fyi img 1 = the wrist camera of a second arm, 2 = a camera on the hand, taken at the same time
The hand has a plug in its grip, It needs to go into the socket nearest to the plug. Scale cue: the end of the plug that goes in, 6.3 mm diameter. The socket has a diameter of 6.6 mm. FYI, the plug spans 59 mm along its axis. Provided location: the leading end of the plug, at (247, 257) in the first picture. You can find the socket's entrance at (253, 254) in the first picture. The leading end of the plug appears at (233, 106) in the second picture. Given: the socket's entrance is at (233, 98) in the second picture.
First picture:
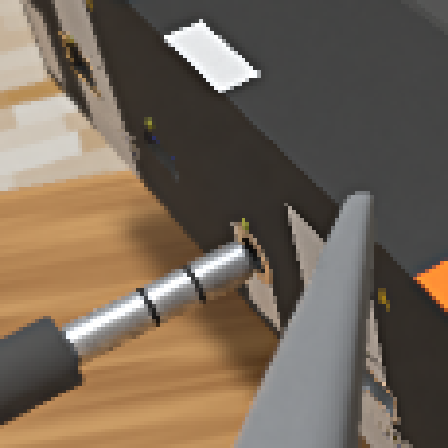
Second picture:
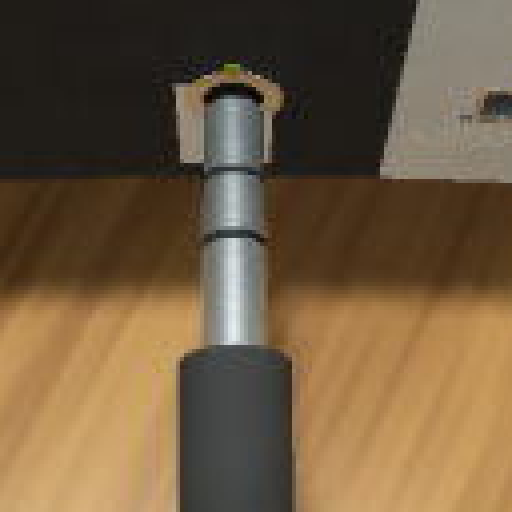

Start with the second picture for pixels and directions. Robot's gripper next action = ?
It's lined up and straight, so guide it straight in.
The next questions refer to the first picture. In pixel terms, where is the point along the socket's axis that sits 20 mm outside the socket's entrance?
(135, 314)
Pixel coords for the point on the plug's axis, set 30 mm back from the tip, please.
(65, 349)
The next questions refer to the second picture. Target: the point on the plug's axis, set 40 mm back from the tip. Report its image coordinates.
(235, 461)
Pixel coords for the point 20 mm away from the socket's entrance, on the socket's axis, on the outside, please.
(233, 263)
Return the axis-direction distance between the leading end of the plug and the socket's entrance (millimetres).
1.0 mm
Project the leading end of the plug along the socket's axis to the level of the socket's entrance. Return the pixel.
(233, 98)
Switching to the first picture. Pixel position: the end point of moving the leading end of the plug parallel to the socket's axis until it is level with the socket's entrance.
(253, 254)
